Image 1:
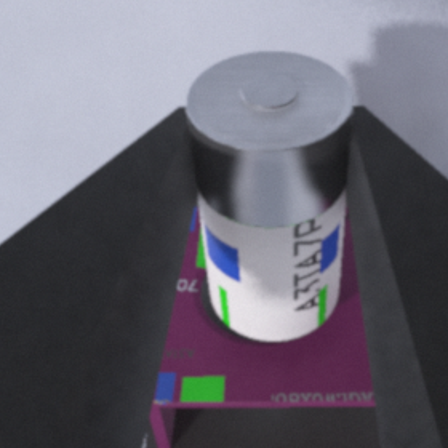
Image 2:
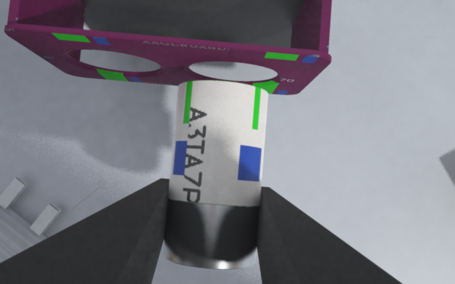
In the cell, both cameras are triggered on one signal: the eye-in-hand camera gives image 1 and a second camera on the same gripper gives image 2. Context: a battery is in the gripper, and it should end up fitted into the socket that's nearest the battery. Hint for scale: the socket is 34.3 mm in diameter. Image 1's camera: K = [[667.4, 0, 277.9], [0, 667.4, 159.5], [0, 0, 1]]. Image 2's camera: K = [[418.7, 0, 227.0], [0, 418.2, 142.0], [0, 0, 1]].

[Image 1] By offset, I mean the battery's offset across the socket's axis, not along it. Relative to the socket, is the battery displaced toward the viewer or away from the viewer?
Toward the viewer

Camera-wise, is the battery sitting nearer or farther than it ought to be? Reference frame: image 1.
nearer

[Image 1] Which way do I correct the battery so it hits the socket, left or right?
left

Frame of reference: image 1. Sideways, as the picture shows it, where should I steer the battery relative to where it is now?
Further left
